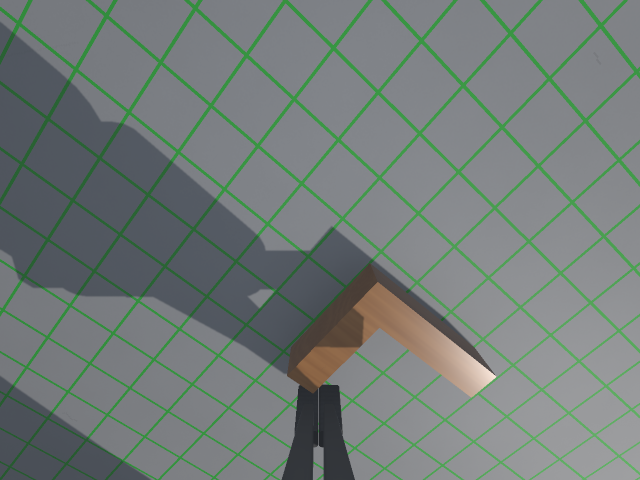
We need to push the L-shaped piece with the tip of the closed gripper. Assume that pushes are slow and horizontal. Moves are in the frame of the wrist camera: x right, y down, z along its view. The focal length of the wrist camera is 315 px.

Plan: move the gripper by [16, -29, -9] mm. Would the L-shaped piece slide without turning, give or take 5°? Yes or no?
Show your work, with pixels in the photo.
The push goes from [318, 392] to [354, 337].
In the photo, it goes mostly up.
The center of mass is at [386, 332].
The push's line passes left of the center of mass.
Pushing up, left of the center of mass, turns it clockwise.
Answer: No

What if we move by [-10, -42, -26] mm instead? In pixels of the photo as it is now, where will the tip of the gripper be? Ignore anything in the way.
[293, 319]

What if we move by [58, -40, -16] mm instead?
[452, 318]
